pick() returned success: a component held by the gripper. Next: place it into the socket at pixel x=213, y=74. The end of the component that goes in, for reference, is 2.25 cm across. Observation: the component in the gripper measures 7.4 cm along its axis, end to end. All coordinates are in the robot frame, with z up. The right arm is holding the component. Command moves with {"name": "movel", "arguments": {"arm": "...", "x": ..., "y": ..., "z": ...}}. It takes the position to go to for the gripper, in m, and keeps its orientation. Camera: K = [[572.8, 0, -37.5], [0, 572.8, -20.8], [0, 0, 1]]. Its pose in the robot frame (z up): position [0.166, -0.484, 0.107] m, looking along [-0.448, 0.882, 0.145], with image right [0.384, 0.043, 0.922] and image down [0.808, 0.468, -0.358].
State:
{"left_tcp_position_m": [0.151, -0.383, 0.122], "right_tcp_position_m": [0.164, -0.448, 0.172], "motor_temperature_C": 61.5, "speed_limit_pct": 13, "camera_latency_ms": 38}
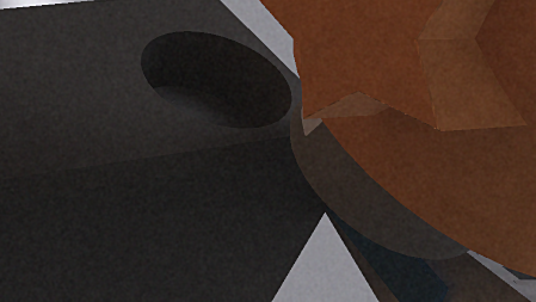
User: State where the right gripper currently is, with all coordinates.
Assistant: [0.164, -0.448, 0.172]

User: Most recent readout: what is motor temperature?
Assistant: 61.5 C

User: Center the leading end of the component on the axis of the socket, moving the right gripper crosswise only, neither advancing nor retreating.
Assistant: {"name": "movel", "arguments": {"arm": "right", "x": 0.142, "y": -0.438, "z": 0.168}}
